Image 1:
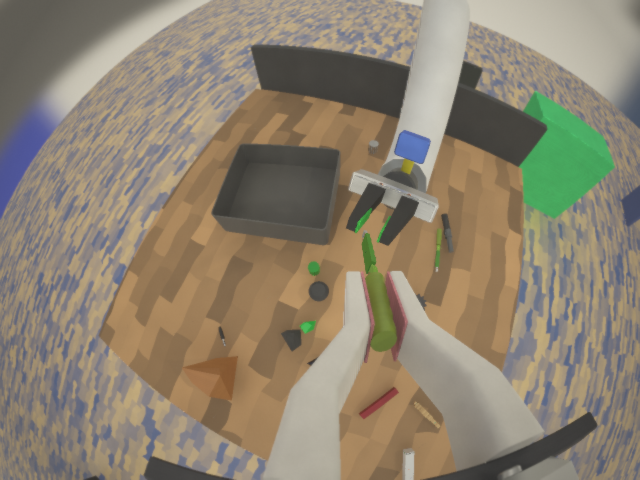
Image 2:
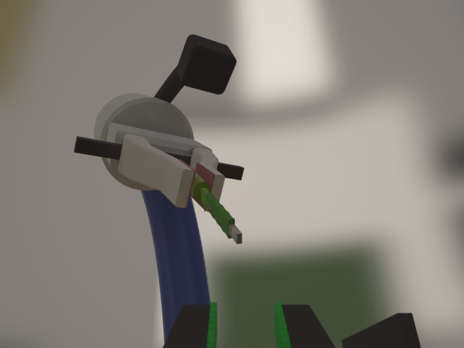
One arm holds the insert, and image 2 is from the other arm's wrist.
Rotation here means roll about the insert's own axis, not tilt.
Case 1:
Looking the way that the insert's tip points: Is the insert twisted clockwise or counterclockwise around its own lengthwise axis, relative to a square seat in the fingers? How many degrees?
clockwise, 16°
